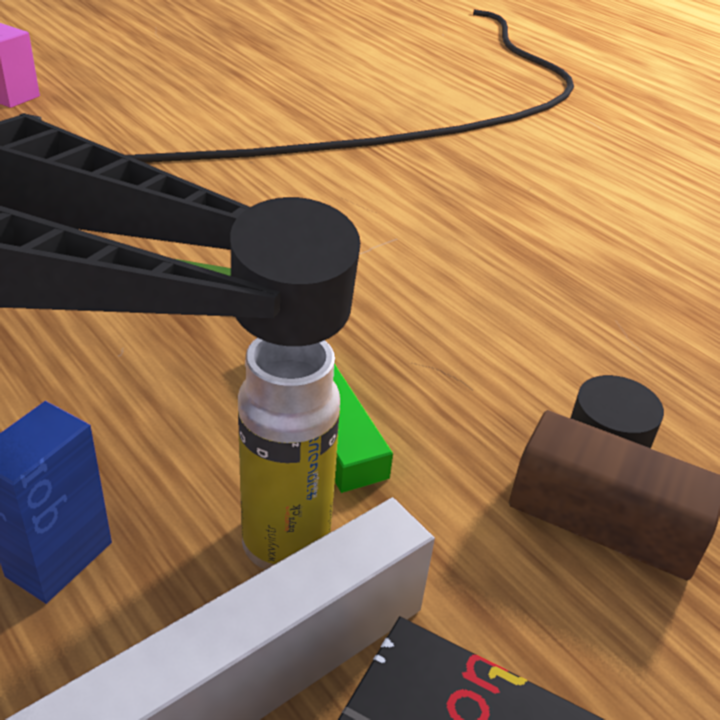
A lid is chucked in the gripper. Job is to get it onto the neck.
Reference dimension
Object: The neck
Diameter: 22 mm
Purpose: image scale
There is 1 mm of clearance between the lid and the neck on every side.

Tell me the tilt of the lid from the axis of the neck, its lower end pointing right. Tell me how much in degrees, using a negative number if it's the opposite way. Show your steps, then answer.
Lower end at (291, 302)
10 mm back along its center line: (293, 271)
If it were straight, that would be at (292, 266)
The difference has a component of 1.5 px right
At about 4.4 px/mm, that's 1.5 / 4.4 = 0.3 mm
Its top leans asin(0.3 / 10) = 2° that way, so its lower end points left
=> -2
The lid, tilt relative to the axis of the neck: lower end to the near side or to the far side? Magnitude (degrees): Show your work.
If it were straight, the lid would be seen about 54° from end-on
It's seen about 44° from end-on
Its top leans 54 - 44 = 10° to the near side, so its lower end points to the far side
=> far side, 10 degrees
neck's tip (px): (290, 355)
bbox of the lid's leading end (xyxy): [230, 261, 350, 347]
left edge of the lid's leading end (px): (230, 299)
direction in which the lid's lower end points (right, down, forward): [-0.11, 0.65, 0.75]
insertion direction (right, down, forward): [-0.07, 0.77, 0.63]
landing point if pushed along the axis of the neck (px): (290, 355)
